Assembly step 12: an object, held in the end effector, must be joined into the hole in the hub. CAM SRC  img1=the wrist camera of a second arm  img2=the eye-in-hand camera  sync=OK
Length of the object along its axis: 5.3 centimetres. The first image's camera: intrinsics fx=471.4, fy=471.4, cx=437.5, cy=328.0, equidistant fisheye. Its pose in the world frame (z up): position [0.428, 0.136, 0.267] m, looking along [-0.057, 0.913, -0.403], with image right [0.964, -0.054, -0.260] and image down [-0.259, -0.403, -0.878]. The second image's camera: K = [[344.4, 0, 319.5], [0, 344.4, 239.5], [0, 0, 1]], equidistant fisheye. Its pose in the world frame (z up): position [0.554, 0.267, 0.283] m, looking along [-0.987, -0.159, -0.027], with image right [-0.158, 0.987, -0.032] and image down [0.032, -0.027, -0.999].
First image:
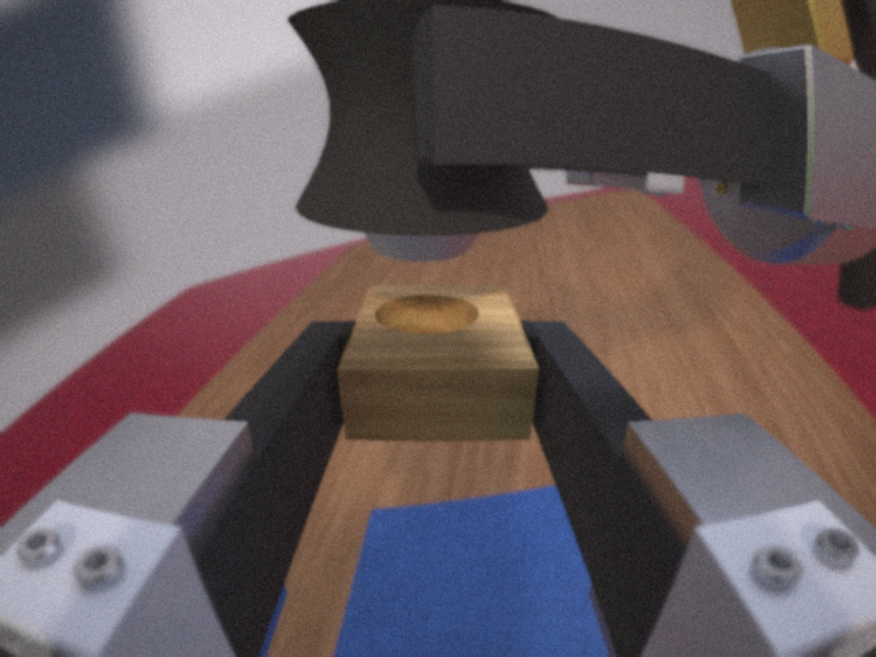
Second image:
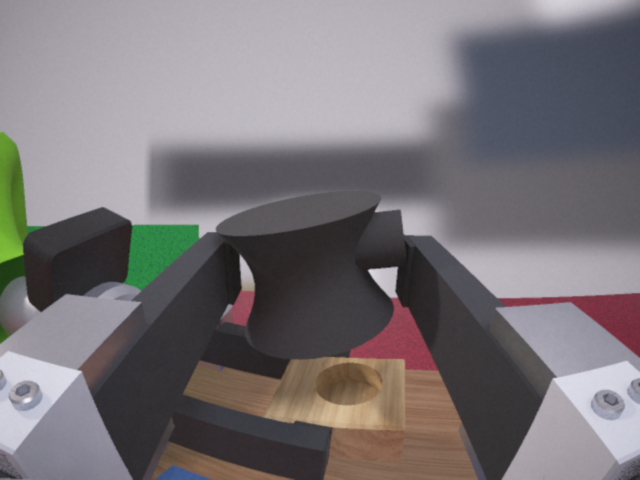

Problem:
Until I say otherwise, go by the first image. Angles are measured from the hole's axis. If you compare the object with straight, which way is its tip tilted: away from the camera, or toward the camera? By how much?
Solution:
Away from the camera, 6 degrees
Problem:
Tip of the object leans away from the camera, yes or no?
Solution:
Yes
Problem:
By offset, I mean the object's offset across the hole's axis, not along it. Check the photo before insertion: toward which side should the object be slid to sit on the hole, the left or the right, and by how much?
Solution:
The right, 1 mm
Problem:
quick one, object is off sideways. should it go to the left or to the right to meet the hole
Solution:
to the right
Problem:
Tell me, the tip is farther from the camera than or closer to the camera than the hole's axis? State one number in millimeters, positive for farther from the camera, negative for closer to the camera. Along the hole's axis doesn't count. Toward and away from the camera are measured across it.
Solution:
-10
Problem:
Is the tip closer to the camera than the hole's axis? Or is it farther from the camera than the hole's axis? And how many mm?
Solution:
Closer, 10 mm
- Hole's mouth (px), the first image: (427, 312)
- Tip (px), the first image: (421, 243)
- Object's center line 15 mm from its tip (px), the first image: (422, 182)
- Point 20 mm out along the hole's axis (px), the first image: (426, 240)
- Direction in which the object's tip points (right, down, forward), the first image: [-0.02, 0.87, 0.49]
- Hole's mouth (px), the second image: (348, 382)
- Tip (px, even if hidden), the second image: (323, 338)
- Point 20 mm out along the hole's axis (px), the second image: (347, 344)
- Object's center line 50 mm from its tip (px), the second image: (298, 216)
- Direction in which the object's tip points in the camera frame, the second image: [0.17, 0.94, 0.28]
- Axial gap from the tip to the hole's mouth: 22 mm
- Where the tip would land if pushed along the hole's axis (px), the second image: (326, 379)
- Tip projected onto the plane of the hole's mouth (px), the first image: (422, 326)
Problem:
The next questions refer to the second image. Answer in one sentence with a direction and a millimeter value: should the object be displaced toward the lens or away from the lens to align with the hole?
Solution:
It should be displaced 3 mm toward the lens.
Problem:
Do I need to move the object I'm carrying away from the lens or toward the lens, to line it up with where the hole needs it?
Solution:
I need to move it toward the lens.
